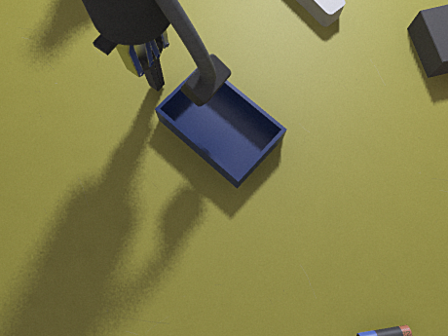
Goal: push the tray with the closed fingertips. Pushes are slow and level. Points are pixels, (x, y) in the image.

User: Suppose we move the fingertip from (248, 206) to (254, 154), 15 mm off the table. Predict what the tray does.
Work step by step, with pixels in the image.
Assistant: In the image, it goes mostly up.
The center of mass is at (220, 126).
The push's line passes right of the center of mass.
Pushing up, right of the center of mass, turns it counterclockwise.
Answer: It slides, and turns counterclockwise by about 10° (seen from above).
